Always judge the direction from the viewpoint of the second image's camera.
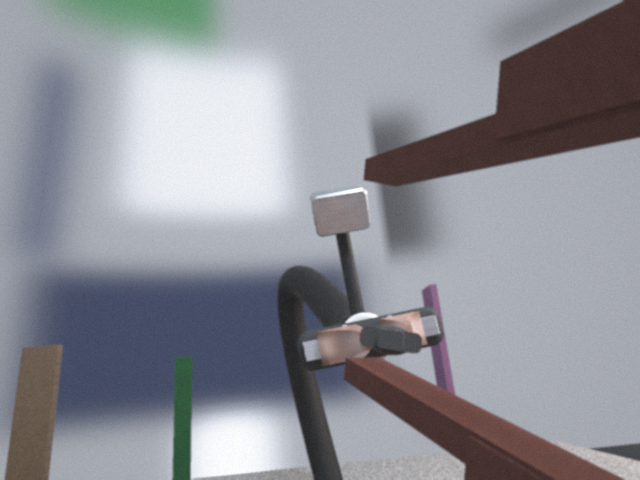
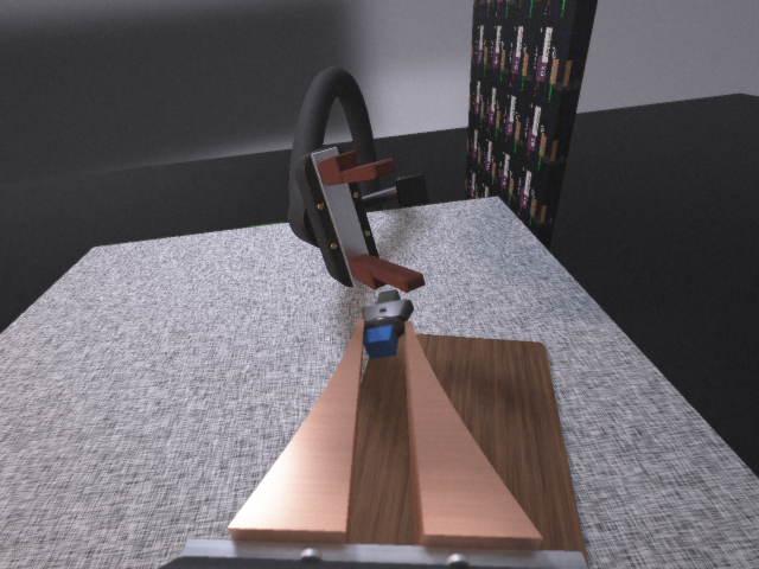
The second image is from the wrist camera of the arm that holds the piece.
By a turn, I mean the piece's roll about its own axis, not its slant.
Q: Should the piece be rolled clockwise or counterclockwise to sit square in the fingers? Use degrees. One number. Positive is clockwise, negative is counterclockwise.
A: 19
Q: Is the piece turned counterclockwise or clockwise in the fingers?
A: counterclockwise
